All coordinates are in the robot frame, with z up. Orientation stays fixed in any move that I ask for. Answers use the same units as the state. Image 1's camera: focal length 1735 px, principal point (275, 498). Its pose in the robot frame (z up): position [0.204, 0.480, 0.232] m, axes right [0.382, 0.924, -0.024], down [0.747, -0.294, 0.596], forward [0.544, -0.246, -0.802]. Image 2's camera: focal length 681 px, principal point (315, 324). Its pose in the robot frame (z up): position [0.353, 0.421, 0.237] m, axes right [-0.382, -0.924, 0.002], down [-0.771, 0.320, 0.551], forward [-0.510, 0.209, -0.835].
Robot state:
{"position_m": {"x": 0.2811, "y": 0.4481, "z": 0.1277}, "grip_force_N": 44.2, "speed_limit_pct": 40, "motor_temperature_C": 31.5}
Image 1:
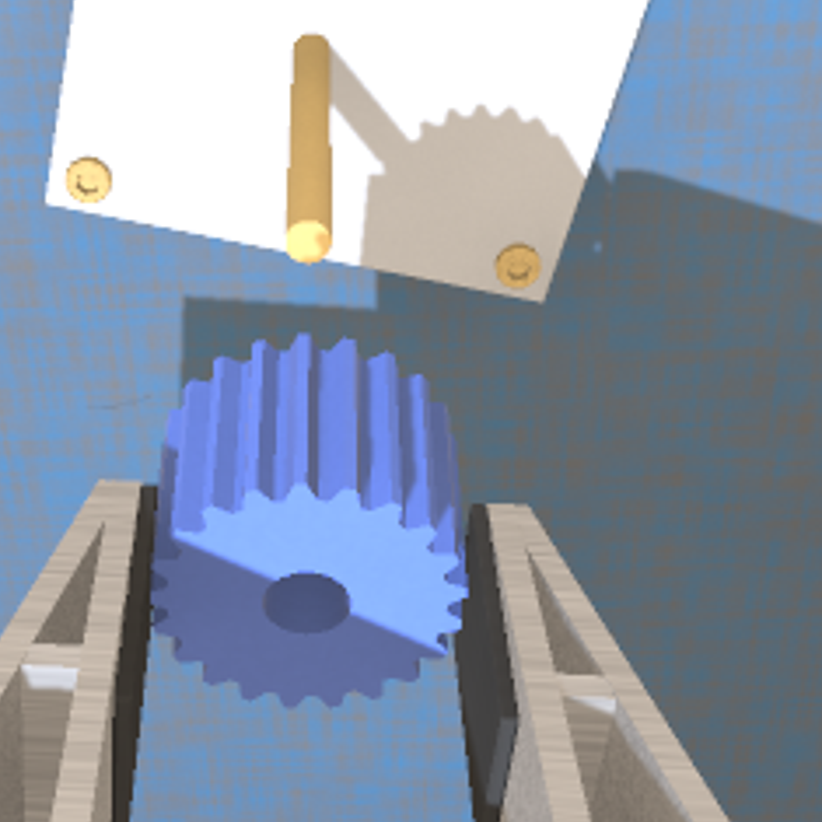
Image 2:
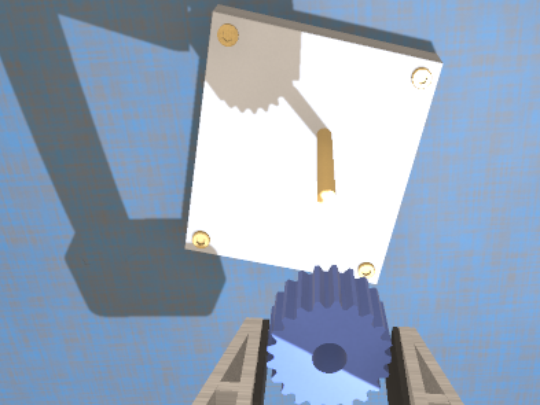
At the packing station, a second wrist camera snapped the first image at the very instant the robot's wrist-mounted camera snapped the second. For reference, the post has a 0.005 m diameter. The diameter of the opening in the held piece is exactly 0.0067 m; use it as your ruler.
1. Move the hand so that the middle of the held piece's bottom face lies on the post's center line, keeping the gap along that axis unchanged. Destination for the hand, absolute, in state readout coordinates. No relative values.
{"x": 0.2869, "y": 0.4452, "z": 0.1277}
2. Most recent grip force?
44.2 N
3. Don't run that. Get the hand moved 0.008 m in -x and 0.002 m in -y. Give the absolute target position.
{"x": 0.2731, "y": 0.4461, "z": 0.1277}
